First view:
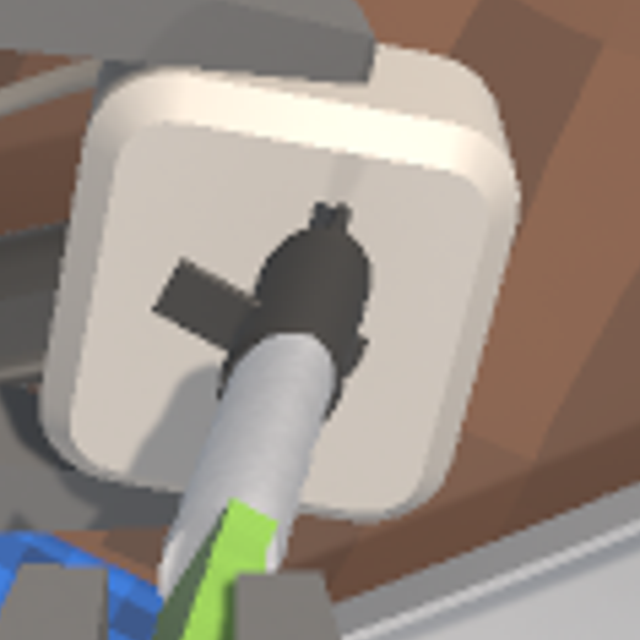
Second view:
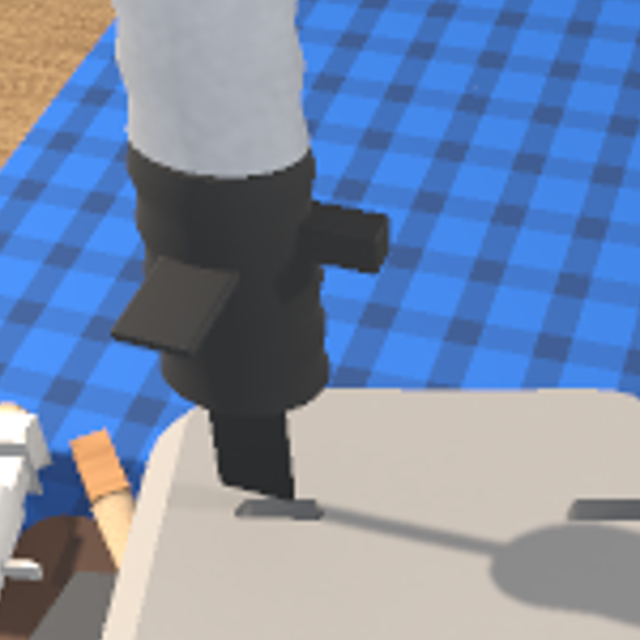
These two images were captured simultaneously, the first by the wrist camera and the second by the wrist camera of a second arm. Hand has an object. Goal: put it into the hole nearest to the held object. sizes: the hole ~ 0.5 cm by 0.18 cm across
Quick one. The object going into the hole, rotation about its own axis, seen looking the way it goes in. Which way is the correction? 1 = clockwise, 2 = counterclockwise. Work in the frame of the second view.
2

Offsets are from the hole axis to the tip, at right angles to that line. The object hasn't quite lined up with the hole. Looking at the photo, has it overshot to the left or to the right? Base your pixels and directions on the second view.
It has overshot to the left.

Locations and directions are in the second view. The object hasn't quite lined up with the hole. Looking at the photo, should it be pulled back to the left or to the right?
It should be pulled back to the right.

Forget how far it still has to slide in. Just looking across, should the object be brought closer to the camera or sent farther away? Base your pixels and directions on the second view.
closer

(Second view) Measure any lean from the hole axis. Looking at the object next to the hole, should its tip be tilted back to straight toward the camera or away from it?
Its tip should be tilted back toward the camera.
